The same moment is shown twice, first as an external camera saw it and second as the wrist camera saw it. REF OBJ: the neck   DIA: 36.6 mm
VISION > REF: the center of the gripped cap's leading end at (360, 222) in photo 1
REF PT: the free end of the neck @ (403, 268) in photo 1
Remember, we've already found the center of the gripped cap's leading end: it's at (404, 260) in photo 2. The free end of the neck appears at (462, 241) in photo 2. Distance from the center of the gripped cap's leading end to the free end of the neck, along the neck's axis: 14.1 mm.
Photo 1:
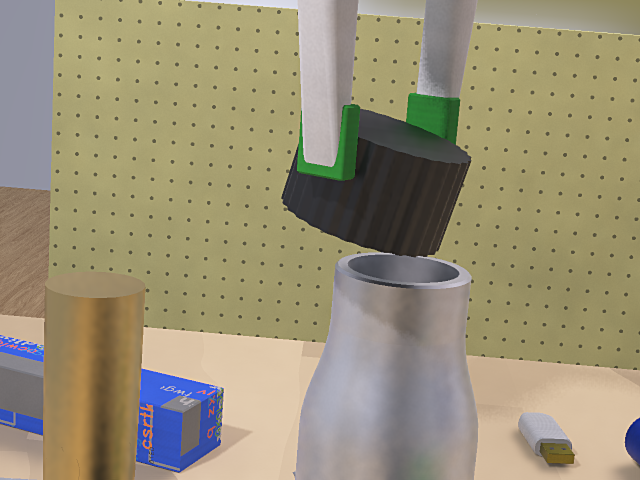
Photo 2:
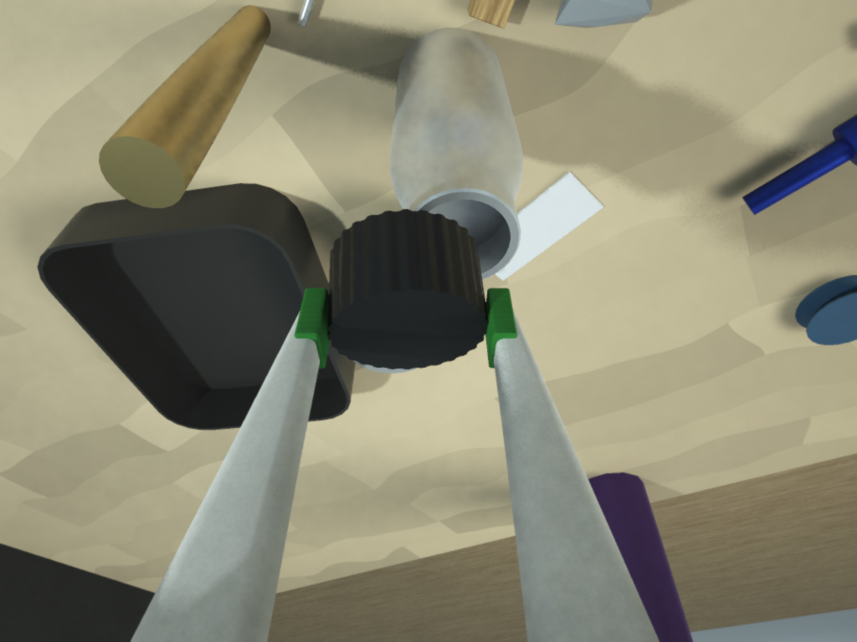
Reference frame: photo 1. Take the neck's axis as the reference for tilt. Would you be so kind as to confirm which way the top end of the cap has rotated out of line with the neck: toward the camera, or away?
Toward
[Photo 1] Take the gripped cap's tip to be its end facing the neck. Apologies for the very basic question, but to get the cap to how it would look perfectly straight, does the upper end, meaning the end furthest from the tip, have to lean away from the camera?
Yes
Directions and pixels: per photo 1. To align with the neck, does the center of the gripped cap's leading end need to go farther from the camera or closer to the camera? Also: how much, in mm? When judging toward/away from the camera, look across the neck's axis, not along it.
Farther, 12.9 mm
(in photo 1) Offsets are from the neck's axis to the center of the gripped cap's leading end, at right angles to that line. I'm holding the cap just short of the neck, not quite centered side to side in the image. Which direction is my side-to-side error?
Leftward.
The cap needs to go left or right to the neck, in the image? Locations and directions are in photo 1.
Right
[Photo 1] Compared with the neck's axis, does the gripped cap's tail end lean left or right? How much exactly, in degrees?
Right, 14°
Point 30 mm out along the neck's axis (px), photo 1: (413, 157)
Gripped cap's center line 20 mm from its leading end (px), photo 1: (385, 148)
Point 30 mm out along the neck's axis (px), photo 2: (467, 308)
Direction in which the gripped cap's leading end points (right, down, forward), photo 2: [-0.07, -0.86, 0.51]
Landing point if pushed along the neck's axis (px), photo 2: (405, 231)
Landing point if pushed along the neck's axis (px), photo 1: (355, 275)
